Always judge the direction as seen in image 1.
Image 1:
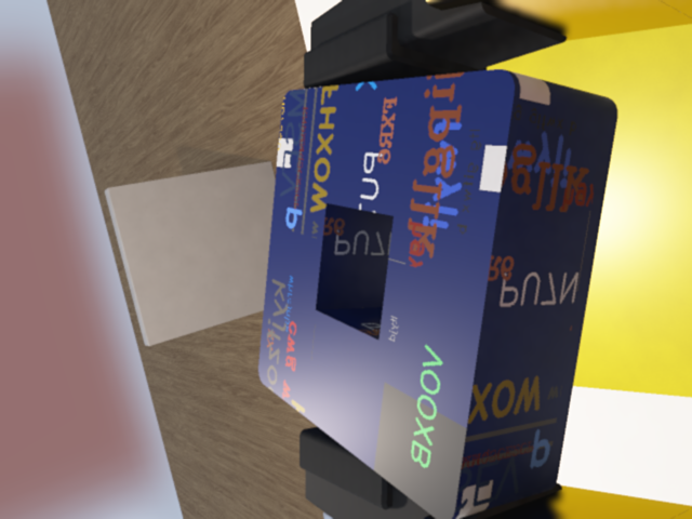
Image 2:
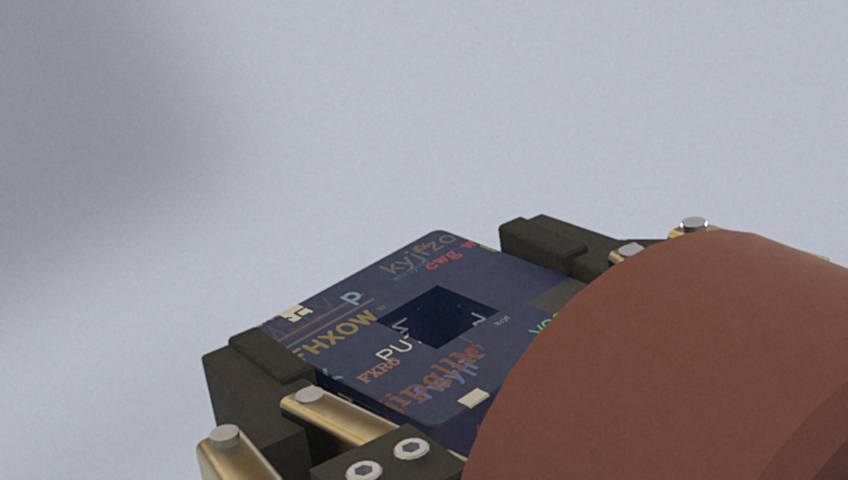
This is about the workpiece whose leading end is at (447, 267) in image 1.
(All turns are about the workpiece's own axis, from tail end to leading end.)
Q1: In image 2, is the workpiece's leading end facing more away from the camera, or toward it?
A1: toward
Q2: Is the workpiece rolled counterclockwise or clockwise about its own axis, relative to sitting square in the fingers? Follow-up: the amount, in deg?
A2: clockwise, 10°
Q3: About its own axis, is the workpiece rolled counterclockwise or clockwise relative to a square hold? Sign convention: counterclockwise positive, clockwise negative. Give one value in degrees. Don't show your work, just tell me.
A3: -10
